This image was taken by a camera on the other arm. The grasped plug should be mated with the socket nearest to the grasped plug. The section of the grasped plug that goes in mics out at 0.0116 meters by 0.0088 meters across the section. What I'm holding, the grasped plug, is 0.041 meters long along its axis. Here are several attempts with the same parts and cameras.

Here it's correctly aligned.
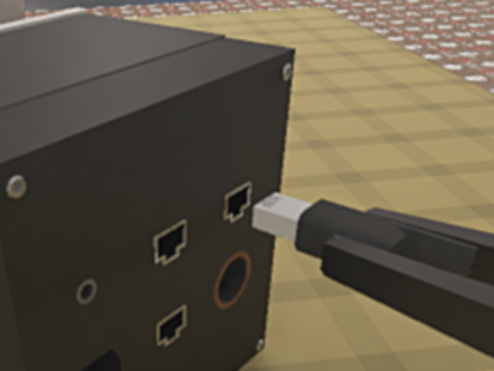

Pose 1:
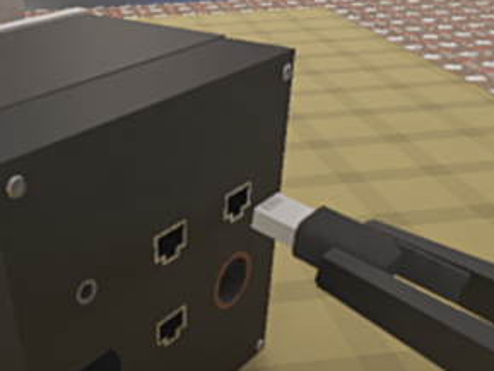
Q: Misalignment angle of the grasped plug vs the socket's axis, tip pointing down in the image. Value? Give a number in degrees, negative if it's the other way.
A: -6.6

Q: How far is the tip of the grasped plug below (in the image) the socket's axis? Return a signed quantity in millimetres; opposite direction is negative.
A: 0

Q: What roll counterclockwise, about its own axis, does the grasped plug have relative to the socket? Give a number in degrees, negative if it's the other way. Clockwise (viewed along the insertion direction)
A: 5.0

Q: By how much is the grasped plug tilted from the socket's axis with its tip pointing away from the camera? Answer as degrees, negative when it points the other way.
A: -1.0
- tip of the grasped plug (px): (264, 209)
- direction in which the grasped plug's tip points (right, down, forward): [-0.71, -0.48, 0.51]

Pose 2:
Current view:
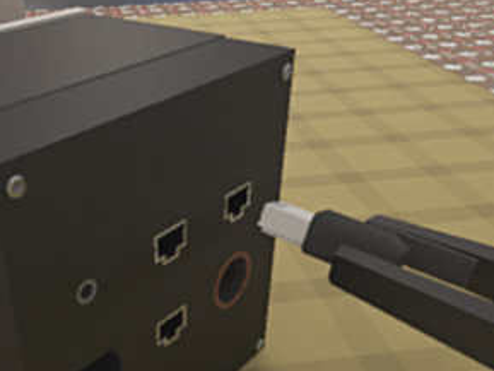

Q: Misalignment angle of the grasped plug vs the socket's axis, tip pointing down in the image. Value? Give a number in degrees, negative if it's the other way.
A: -2.4

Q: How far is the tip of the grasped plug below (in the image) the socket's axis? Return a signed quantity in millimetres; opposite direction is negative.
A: 0

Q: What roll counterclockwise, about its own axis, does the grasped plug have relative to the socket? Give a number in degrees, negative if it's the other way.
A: -18.6

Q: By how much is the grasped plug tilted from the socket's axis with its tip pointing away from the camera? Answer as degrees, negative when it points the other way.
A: -6.3
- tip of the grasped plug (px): (269, 212)
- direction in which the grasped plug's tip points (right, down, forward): [-0.79, -0.41, 0.45]

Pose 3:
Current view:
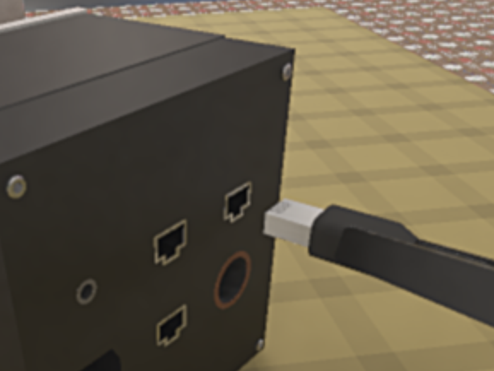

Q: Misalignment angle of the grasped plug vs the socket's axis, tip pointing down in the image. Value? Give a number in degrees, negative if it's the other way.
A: 1.7

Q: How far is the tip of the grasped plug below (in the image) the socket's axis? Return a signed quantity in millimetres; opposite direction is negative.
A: 1

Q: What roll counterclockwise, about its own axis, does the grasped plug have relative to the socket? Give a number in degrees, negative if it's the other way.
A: 0.4

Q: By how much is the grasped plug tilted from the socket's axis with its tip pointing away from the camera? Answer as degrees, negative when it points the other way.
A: -2.9
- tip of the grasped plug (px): (274, 215)
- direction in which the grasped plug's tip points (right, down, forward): [-0.78, -0.35, 0.52]

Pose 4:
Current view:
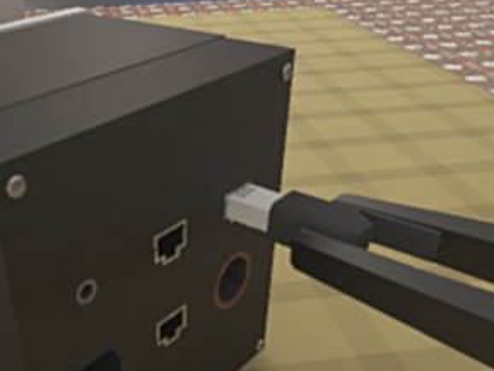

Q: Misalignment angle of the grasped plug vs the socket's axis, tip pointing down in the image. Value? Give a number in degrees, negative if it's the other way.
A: -0.1

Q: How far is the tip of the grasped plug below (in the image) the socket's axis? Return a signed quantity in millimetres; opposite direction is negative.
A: 0

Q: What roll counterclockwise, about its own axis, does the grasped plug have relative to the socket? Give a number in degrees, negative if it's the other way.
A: 0.0

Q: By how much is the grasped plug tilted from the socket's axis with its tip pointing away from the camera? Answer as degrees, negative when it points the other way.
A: -0.1
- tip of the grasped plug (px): (238, 200)
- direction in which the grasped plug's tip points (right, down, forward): [-0.75, -0.38, 0.55]
